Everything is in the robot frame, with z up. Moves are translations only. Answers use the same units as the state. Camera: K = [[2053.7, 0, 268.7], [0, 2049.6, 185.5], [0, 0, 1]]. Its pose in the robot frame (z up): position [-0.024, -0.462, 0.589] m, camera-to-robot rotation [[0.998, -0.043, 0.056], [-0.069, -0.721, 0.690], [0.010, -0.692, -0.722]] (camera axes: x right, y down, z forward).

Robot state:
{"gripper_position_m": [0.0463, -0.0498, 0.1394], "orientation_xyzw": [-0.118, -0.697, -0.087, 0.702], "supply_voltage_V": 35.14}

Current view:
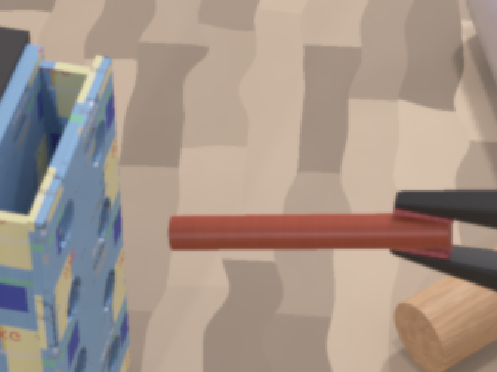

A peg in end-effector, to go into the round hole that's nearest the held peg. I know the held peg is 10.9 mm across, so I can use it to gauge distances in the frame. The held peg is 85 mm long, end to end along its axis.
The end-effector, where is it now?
[0.0463, -0.0498, 0.1394]
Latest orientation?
[-0.118, -0.697, -0.087, 0.702]
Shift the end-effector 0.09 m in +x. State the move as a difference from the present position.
[0.0900, 0.0000, 0.0000]
